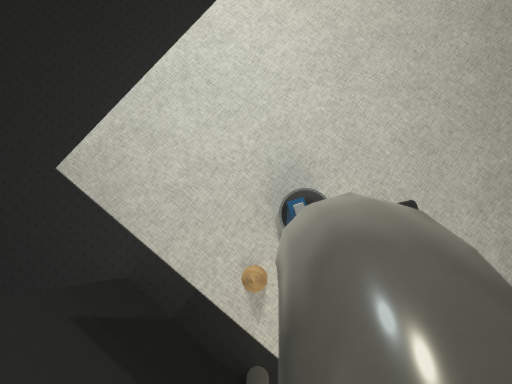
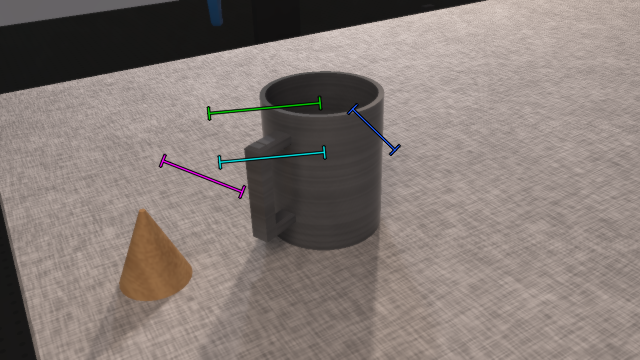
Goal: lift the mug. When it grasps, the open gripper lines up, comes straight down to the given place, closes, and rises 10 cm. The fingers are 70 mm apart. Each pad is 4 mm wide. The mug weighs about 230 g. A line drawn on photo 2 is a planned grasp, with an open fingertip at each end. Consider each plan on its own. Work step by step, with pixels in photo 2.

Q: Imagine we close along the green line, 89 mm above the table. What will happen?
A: Open fingertips: [209, 113] and [320, 103]
Way in: clear.
The fingers overlap it by 6 mm from their tips.
Width at the pads: 3 mm
Once gripped, the pads press on it head-on.
Weight: about 230 g
Center of mass: [318, 170], 33 mm horizontally from the middle of where it's gripped
The pads can hold that.
Answer: It's held firmly, and lifts cleanly.

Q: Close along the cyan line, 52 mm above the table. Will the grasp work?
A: Open fingertips: [219, 162] and [324, 152]
Way in: clear.
The fingers overlap it by 44 mm from their tips.
Width at the pads: 3 mm
Once gripped, the pads press on it head-on.
Weight: about 230 g
Center of mass: [318, 170], 34 mm horizontally from the middle of where it's gripped
The pads can hold that.
Answer: Yes
